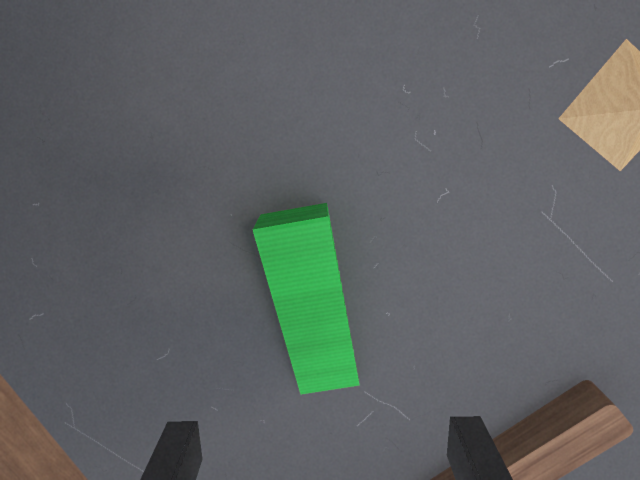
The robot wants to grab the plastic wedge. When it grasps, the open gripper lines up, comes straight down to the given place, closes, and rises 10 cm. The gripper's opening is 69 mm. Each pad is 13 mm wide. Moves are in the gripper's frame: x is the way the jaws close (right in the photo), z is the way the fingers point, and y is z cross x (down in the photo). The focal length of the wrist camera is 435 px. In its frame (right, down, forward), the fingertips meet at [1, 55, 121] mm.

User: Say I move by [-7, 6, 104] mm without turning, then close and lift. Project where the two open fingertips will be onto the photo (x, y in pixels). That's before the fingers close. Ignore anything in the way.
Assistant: [240, 299] and [376, 297]

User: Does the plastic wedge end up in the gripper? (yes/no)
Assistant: no

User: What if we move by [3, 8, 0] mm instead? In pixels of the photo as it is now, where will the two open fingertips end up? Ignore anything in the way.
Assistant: [215, 463] and [457, 459]

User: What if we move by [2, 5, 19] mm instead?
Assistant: [225, 407] and [437, 404]

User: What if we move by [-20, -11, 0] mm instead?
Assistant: [121, 409] and [375, 404]
